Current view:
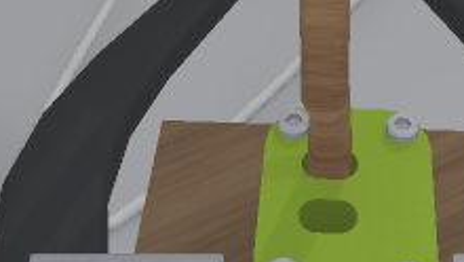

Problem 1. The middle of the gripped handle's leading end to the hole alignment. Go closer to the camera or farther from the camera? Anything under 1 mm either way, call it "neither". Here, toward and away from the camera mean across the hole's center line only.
closer

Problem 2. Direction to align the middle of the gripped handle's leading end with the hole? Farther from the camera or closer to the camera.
closer
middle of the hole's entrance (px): (327, 215)
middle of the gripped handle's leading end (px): (324, 114)
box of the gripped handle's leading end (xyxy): [310, 108, 338, 121]
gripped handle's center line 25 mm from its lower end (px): (325, 7)
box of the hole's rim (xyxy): [298, 198, 357, 233]
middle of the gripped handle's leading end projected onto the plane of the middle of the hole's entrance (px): (323, 203)
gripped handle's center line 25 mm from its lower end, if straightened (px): (325, 7)
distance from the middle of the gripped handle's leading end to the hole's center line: 0.28 cm
